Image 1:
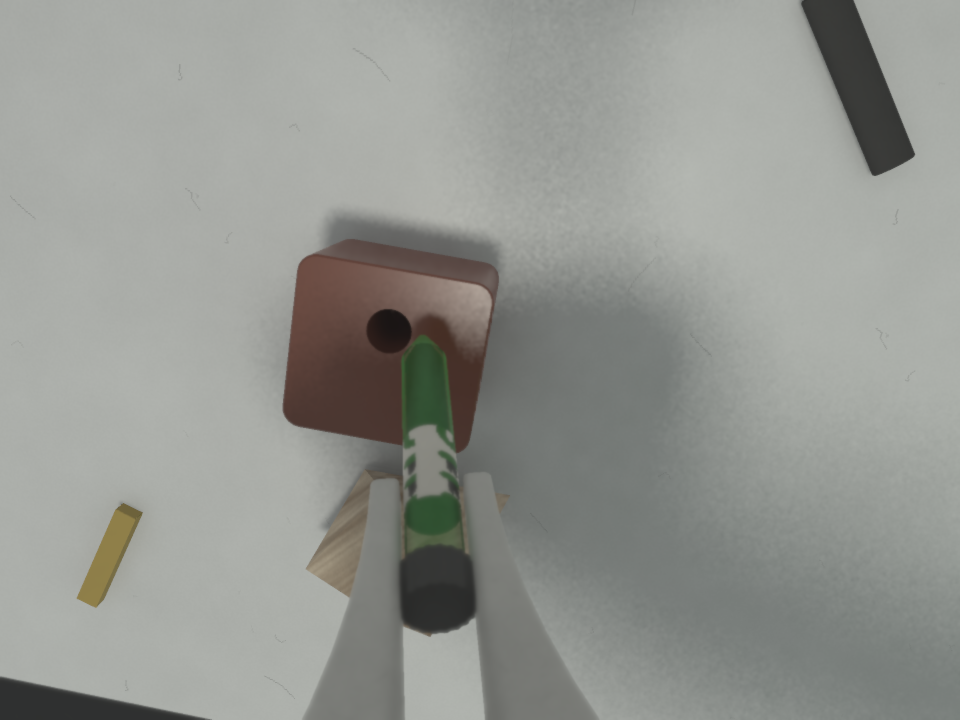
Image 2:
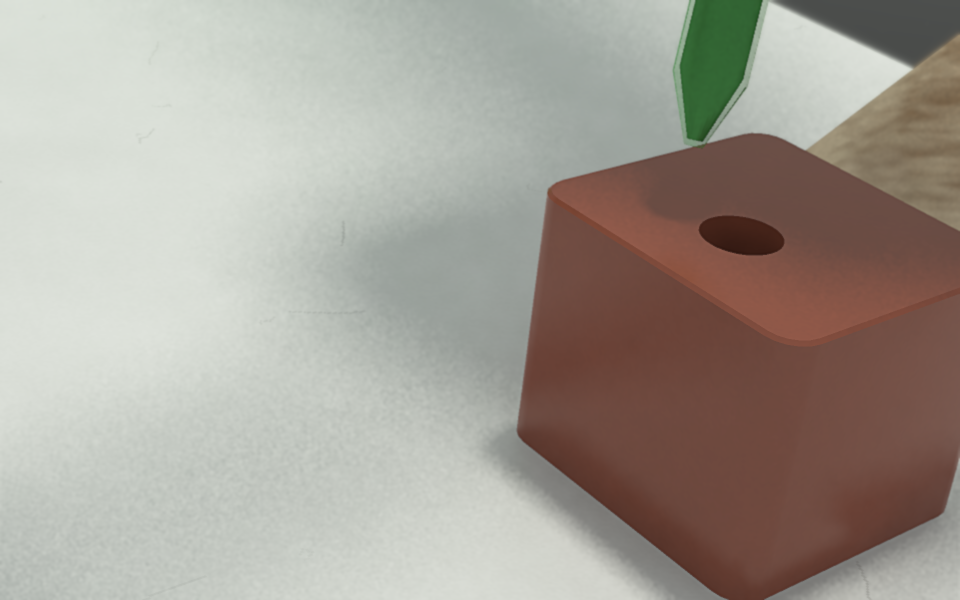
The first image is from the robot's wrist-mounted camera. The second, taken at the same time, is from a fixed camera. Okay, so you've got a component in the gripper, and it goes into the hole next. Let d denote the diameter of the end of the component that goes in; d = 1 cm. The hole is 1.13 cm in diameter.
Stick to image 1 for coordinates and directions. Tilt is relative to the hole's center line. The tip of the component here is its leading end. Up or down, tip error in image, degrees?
Up 21°
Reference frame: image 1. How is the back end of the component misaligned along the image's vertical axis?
Tilted down
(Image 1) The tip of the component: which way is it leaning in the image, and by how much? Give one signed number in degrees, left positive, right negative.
8°
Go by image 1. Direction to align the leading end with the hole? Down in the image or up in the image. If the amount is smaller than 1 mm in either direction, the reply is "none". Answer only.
none
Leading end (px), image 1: (422, 339)
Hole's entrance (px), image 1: (388, 331)
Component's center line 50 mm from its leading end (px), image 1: (431, 491)
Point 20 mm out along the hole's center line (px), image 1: (373, 350)
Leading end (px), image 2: (693, 146)
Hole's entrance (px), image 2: (741, 235)
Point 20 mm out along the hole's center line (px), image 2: (768, 93)
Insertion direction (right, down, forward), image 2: [-0.10, 0.87, 0.49]
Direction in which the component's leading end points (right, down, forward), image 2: [-0.22, 0.97, 0.13]
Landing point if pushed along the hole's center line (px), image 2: (682, 208)
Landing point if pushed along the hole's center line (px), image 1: (427, 331)
